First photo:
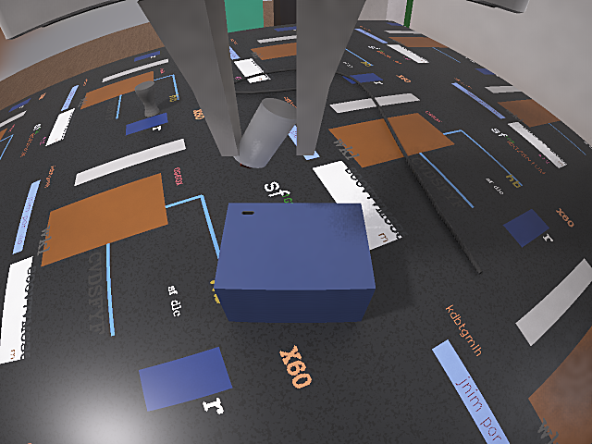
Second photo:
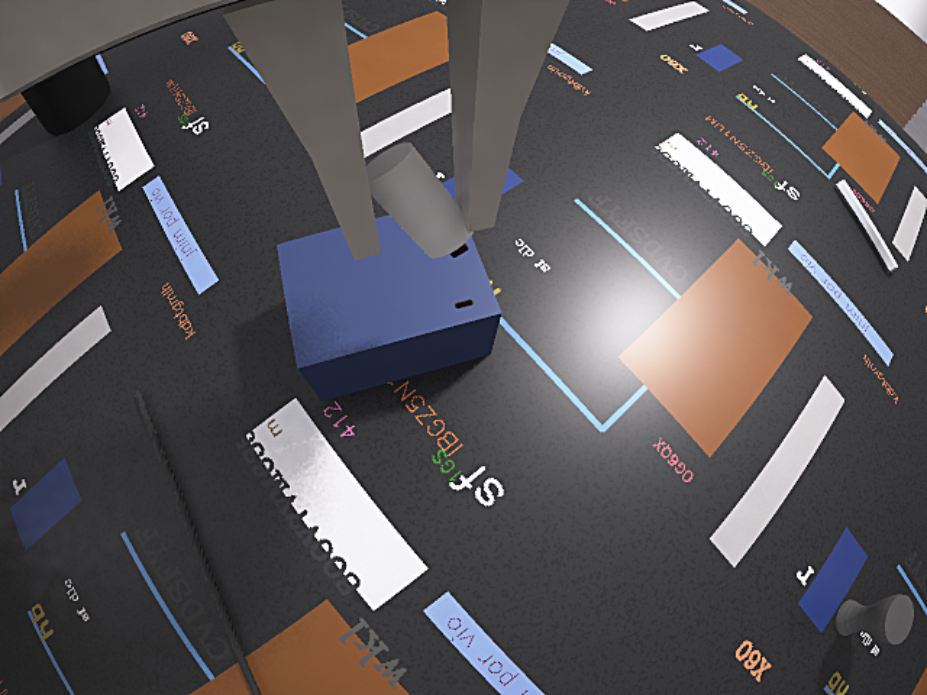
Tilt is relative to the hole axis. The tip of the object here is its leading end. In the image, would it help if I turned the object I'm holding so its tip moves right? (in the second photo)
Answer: No
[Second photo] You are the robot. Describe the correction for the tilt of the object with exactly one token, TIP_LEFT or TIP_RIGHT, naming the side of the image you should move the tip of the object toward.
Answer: TIP_LEFT
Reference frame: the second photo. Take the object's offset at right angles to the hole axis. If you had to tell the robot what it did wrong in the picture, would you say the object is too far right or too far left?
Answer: I'd say it's too far left.
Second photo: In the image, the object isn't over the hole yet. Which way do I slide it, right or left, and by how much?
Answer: Right, 2.3 mm
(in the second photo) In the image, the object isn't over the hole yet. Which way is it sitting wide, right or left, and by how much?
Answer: Left, 2.3 mm
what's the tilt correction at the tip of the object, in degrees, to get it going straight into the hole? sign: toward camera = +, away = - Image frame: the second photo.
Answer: -2°
